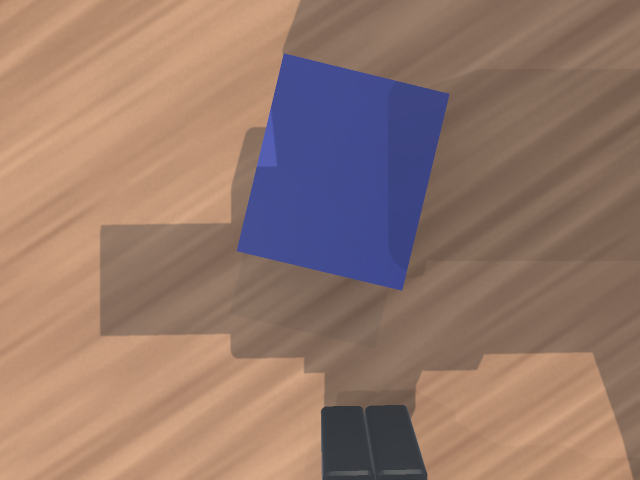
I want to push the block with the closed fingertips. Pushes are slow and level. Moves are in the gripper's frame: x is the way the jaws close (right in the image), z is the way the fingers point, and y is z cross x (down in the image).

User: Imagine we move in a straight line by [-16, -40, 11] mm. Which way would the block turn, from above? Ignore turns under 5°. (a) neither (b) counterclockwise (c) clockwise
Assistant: c

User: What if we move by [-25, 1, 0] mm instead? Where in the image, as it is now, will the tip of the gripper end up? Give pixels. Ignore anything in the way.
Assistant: [244, 441]
